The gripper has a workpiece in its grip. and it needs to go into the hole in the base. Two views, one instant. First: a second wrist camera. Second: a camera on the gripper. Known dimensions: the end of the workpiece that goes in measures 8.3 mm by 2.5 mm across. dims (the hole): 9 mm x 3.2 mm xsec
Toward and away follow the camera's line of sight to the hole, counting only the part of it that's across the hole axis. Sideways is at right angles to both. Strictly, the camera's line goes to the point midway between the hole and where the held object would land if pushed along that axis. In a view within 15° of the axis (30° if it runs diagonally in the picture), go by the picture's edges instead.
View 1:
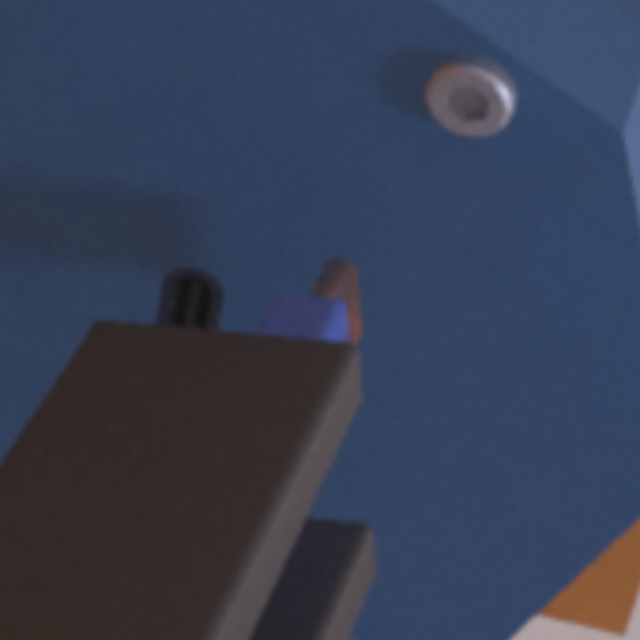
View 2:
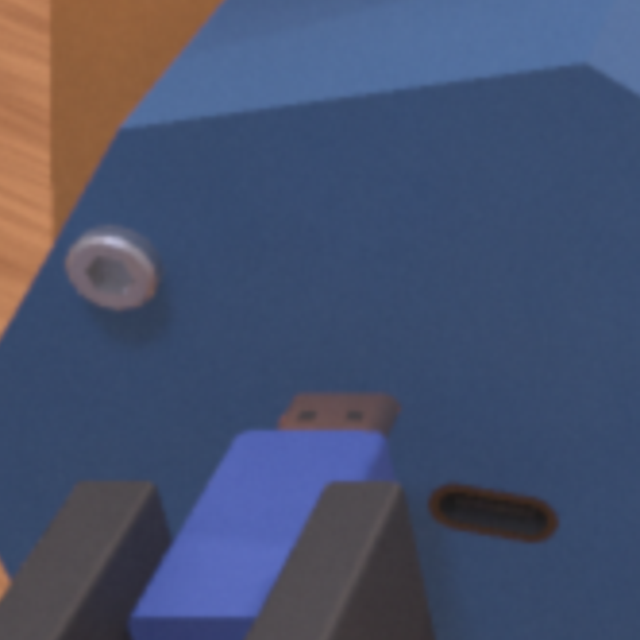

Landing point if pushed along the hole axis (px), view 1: (363, 258)
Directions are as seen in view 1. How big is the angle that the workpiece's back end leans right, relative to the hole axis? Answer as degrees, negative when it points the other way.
-0.7
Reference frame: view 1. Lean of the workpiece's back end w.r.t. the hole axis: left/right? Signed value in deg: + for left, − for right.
0.7
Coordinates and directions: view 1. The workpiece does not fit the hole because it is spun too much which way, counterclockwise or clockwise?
counterclockwise
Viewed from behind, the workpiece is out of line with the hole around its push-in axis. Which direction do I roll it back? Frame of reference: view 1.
Clockwise
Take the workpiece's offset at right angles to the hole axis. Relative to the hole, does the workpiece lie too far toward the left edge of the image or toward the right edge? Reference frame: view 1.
It lies too far toward the right edge.
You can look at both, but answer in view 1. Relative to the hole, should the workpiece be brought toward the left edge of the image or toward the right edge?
It should be brought toward the left edge.
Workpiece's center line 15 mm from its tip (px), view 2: (283, 523)
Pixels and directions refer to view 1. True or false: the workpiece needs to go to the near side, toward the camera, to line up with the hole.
False
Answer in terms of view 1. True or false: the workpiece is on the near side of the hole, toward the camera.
True
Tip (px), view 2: (347, 404)
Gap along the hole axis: 6 mm
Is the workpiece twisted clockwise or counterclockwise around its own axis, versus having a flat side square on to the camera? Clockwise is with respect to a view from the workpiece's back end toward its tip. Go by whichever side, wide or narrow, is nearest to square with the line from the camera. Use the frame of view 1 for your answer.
Counterclockwise
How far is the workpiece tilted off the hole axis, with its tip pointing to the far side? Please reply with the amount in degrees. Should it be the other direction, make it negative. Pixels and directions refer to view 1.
0.7
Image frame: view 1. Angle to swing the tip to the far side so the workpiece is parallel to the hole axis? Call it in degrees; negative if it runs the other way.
-0.7
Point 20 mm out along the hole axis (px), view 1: (96, 475)
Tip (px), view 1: (344, 297)
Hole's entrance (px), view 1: (188, 317)
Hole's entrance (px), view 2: (493, 513)
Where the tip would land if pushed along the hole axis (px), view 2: (367, 365)
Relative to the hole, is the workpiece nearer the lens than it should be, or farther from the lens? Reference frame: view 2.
Nearer
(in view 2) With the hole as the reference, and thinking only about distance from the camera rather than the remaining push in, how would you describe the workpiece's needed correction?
Further from the camera
